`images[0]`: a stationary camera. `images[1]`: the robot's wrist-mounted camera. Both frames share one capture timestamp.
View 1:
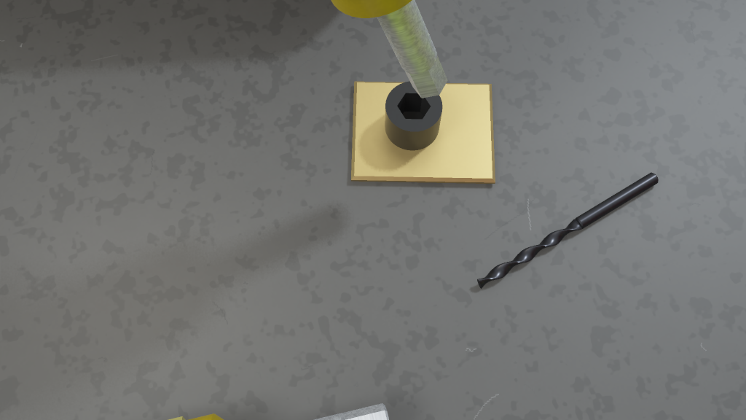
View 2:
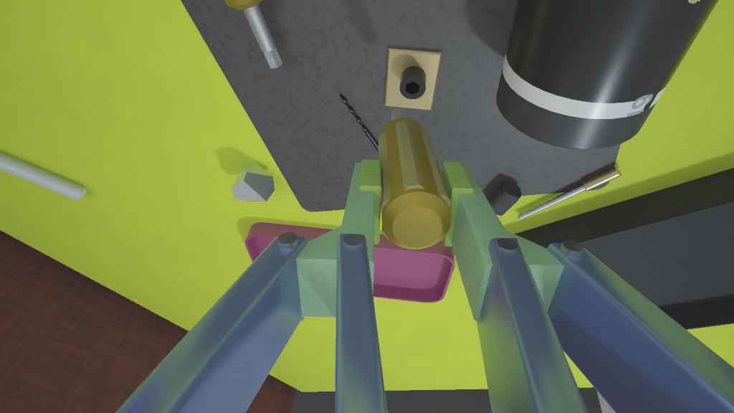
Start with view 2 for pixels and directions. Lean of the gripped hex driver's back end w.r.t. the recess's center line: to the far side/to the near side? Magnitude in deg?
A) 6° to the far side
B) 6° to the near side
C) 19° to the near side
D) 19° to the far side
C
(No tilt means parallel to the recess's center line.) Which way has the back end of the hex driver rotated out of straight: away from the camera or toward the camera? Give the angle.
Toward the camera, 19°
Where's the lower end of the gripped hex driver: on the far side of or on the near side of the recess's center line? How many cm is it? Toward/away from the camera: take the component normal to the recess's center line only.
Far side, 0.27 cm
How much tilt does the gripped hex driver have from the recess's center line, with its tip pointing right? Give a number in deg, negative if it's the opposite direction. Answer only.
-5
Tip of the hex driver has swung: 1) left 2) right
1
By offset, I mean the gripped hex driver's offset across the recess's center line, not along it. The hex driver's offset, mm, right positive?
-6.1 mm
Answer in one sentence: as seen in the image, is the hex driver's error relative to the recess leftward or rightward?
Its error is leftward.
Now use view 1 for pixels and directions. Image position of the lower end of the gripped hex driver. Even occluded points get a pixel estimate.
(430, 84)
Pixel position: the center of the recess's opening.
(413, 106)
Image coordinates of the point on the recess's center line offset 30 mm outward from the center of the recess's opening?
(420, 38)
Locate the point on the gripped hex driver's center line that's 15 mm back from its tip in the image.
(411, 43)
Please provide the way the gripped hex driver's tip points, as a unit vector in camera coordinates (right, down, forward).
[0.32, 0.43, 0.84]
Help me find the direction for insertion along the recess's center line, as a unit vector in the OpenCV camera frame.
[0.00, 0.36, 0.93]
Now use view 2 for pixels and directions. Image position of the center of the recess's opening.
(412, 88)
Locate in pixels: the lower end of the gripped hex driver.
(398, 114)
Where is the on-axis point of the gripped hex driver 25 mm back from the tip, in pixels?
(401, 131)
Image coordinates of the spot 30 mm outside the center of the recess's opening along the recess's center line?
(409, 122)
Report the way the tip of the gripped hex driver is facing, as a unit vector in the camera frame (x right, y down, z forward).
[0.02, -0.52, 0.85]
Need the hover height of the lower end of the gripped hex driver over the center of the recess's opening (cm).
2.08 cm
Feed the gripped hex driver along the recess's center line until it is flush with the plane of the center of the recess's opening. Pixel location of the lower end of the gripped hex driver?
(401, 91)
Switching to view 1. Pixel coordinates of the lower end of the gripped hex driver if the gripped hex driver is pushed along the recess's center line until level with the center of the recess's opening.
(425, 127)
